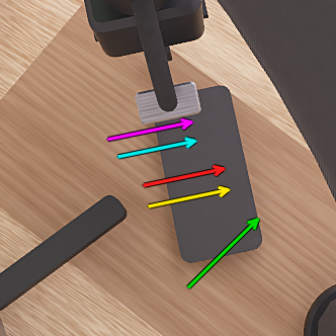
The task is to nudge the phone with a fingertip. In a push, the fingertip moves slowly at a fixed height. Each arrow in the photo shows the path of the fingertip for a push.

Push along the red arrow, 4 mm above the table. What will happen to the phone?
It slides along with almost no turn.

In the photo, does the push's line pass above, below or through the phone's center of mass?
Through it

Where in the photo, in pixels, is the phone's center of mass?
[206, 172]

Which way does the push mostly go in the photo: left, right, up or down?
right

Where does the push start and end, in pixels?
From [144, 185] to [222, 169]
